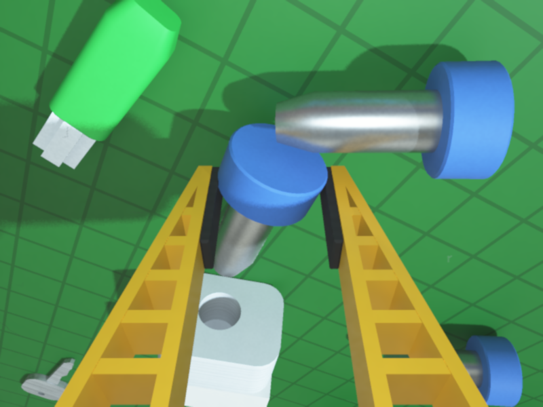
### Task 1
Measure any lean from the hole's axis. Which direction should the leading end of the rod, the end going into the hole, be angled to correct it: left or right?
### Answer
right
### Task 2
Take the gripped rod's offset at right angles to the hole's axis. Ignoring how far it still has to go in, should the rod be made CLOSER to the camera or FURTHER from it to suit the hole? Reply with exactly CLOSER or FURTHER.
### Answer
CLOSER
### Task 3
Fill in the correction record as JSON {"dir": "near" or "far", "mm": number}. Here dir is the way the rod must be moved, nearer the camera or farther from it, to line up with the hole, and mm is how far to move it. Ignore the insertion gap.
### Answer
{"dir": "near", "mm": 1}
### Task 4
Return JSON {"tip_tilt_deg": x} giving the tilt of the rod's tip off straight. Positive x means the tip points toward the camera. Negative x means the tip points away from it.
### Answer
{"tip_tilt_deg": -2}
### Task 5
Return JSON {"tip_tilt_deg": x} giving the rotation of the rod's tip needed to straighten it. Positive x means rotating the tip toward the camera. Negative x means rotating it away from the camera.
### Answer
{"tip_tilt_deg": 2}
